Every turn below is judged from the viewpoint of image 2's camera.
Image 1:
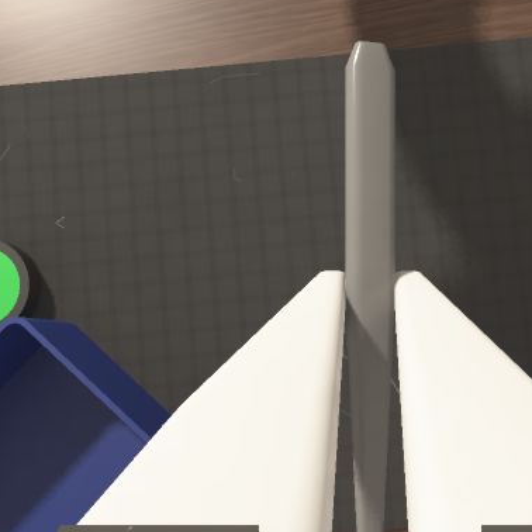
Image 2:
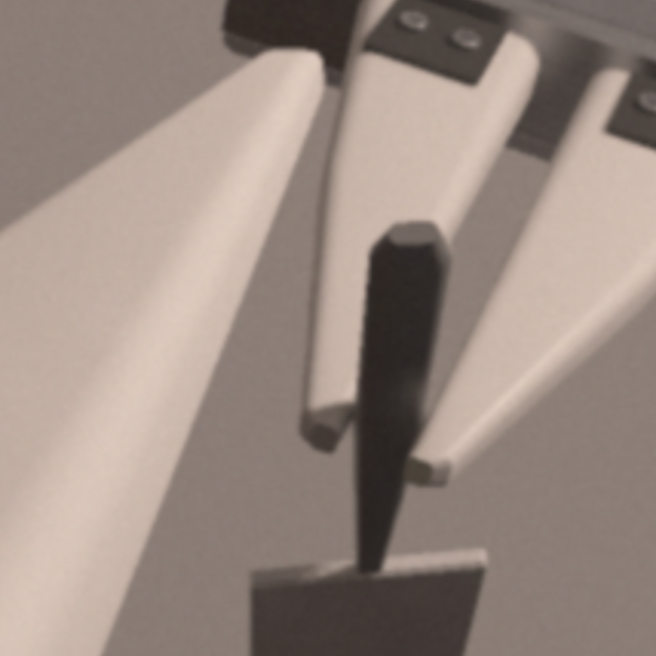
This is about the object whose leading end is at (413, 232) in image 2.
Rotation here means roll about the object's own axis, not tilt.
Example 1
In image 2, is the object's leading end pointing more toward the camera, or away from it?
toward

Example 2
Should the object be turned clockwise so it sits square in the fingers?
yes

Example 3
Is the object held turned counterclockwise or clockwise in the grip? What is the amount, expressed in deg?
26 deg counterclockwise
